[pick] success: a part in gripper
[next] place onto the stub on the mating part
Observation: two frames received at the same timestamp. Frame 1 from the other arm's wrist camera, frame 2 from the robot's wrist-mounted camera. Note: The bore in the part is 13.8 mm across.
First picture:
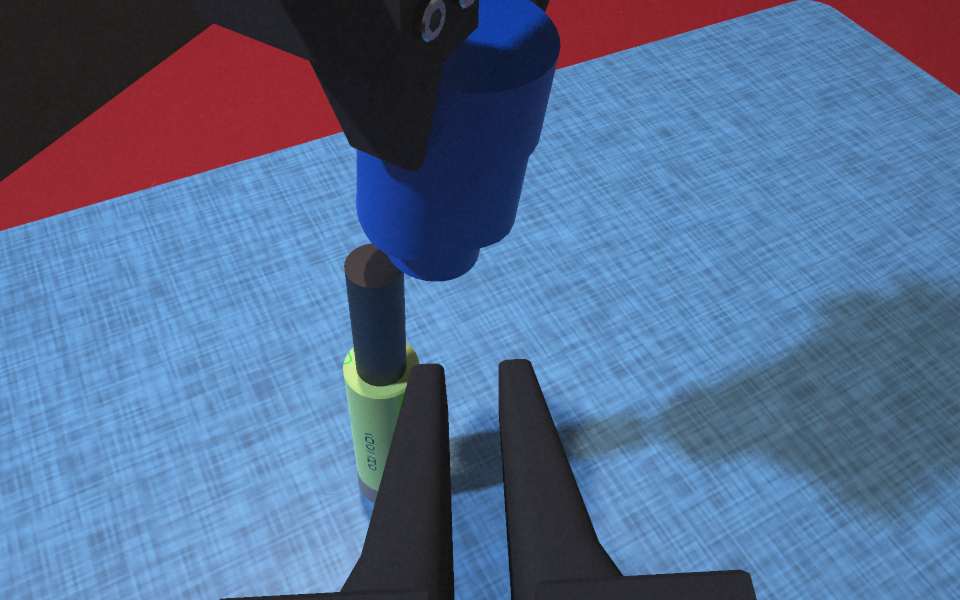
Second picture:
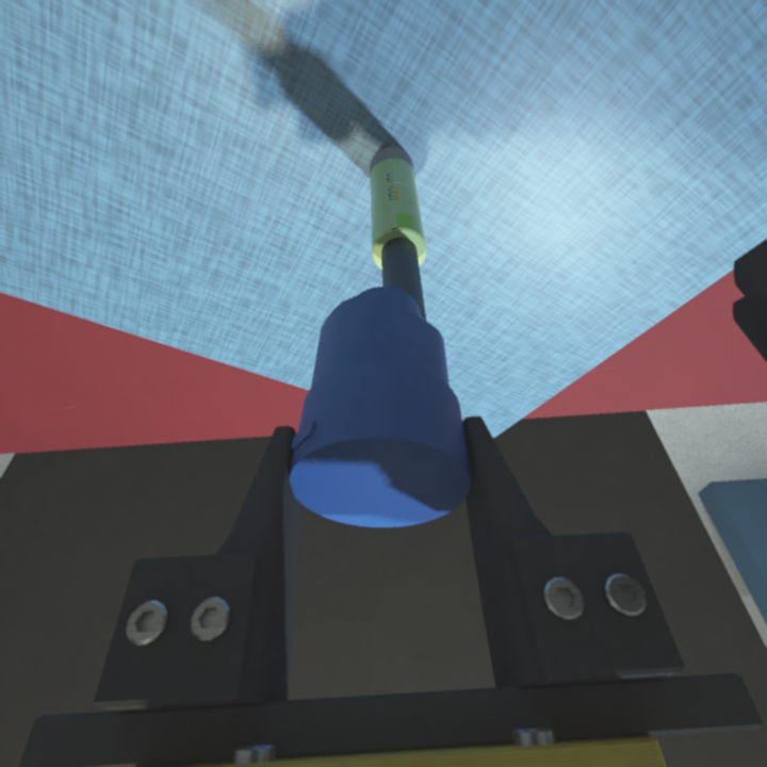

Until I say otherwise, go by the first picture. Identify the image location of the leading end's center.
(432, 246)
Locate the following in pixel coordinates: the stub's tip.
(374, 265)
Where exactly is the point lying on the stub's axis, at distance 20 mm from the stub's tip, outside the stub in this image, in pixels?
(369, 197)
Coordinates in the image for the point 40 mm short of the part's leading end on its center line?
(450, 87)
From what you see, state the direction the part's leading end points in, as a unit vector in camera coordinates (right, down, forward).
[-0.12, 0.64, 0.76]
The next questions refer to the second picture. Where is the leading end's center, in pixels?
(383, 316)
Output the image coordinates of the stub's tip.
(406, 329)
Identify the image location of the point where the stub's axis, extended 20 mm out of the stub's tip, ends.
(410, 381)
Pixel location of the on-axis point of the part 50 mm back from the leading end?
(380, 483)
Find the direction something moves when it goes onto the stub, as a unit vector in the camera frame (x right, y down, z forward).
[-0.03, -0.77, 0.63]
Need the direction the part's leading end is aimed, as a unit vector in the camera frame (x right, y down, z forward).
[0.01, -0.74, 0.67]
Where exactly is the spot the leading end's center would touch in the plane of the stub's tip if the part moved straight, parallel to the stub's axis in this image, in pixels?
(383, 301)
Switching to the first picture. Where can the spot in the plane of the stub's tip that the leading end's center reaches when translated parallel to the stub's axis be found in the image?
(432, 265)
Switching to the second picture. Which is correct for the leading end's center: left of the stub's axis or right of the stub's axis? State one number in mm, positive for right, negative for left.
-6.0
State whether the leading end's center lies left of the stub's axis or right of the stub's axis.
left
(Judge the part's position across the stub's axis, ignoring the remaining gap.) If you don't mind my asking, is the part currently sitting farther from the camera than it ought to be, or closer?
closer
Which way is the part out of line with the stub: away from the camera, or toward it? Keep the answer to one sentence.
It is out of line toward the camera.
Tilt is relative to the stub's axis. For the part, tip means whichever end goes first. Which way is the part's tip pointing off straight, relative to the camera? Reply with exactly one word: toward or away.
away
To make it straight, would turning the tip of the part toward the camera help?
Yes
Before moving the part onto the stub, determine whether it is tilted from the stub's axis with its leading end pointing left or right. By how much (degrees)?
right, 2°
